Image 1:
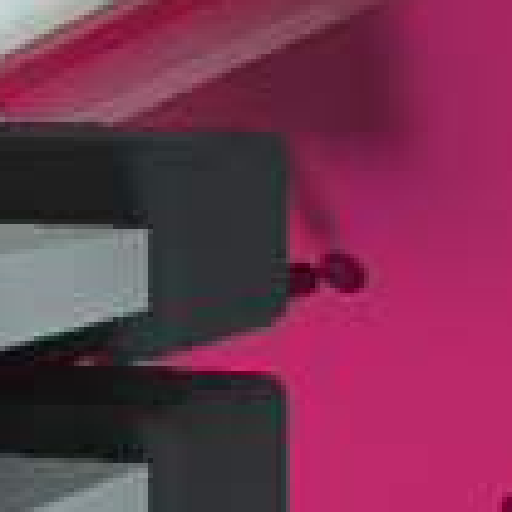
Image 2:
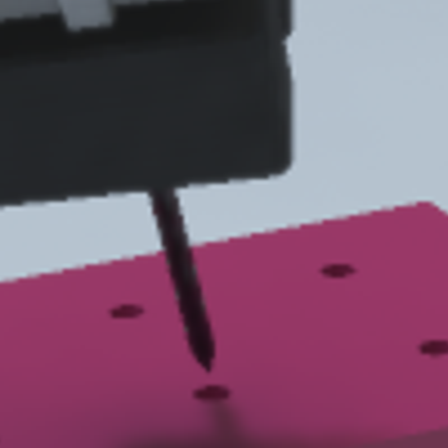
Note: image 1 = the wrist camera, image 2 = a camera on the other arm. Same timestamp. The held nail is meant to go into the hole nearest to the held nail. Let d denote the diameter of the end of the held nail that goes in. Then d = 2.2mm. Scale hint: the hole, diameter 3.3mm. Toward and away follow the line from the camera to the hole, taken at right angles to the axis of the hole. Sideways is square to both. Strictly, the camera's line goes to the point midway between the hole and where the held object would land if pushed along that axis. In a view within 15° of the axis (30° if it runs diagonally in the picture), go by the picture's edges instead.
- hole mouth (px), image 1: (341, 272)
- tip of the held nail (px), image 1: (320, 274)
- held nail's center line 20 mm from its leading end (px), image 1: (199, 307)
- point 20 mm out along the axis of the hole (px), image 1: (214, 470)
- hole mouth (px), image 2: (212, 393)
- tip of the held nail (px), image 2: (209, 371)
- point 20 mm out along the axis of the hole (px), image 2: (204, 167)
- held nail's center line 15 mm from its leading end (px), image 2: (180, 260)
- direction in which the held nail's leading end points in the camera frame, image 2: [0.22, 0.45, 0.87]
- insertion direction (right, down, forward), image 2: [0.07, 0.84, 0.53]
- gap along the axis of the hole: 2.8 mm
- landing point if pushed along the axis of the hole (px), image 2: (210, 401)
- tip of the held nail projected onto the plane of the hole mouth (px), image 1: (337, 249)
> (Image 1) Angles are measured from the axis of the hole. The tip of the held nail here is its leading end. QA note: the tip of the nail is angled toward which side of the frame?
Right
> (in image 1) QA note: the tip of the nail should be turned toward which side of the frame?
Left
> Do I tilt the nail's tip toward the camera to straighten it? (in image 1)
Yes.
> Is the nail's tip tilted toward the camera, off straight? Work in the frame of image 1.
No.
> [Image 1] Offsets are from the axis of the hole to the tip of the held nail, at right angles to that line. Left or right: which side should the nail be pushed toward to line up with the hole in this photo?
right
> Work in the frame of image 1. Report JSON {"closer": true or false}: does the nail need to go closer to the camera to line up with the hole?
{"closer": false}
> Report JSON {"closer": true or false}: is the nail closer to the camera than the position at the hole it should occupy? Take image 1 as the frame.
{"closer": true}
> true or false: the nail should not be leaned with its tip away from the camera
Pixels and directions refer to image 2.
true
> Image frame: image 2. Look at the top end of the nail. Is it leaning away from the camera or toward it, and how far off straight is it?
Toward the camera, 31 degrees
